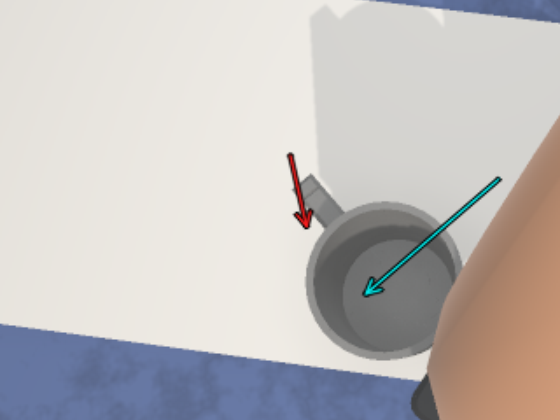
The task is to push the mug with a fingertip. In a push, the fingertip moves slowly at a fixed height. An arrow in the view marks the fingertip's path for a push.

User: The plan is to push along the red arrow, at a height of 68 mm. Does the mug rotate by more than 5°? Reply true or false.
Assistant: true
